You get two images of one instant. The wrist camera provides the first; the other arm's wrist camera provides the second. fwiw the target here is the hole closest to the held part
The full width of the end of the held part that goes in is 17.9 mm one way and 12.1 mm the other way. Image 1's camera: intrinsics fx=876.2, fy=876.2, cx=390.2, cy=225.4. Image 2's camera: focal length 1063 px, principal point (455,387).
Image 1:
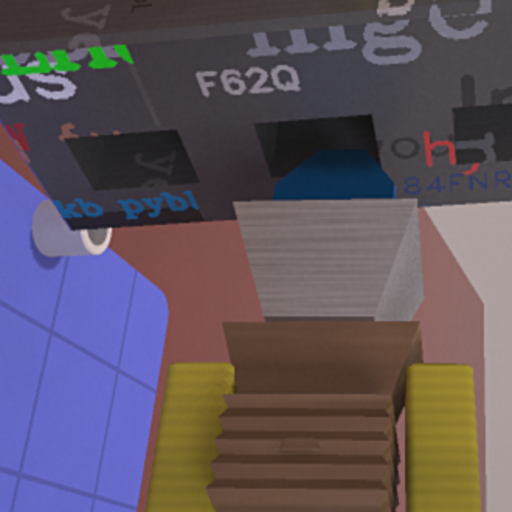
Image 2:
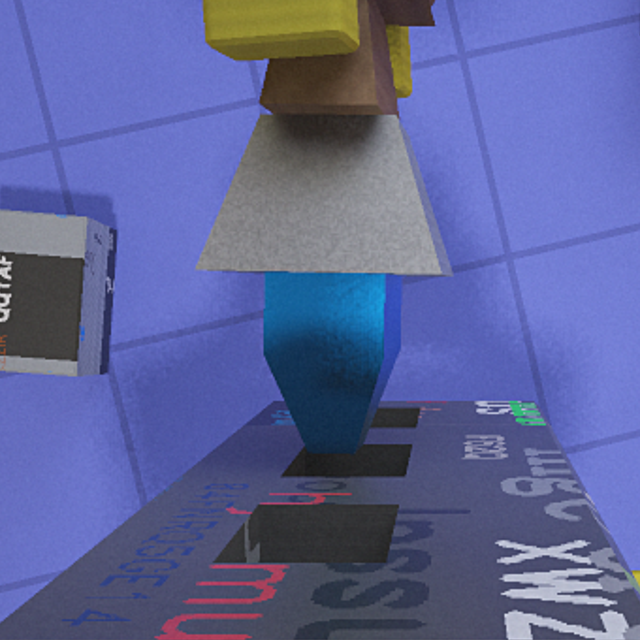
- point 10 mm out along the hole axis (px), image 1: (315,194)
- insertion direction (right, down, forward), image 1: [0.01, -0.78, 0.62]
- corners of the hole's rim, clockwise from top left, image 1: (253,123), (372,114), (382,170), (271,178)
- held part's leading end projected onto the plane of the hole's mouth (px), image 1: (344,150)
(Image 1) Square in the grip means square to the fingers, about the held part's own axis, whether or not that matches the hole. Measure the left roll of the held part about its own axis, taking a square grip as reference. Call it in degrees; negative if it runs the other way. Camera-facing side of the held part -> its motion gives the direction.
4
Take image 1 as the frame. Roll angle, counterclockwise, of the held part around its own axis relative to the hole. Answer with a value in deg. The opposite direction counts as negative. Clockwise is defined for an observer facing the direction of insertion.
-3
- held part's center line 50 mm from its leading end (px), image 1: (314,448)
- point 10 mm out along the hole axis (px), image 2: (350,371)
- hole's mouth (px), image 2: (351,459)
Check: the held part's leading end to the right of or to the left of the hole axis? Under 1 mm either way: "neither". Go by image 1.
right
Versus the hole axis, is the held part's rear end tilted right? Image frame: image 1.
no
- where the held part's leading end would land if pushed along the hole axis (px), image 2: (336,466)
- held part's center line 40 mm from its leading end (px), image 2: (339,74)
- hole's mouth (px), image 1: (319,147)
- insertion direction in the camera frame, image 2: [0.00, 0.99, 0.12]
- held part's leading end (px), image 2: (336,448)
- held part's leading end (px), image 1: (343,159)
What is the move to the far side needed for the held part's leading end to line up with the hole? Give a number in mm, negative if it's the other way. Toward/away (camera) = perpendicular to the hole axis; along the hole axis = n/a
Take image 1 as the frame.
-0.4
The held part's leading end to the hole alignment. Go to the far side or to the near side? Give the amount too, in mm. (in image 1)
near side, 0.4 mm
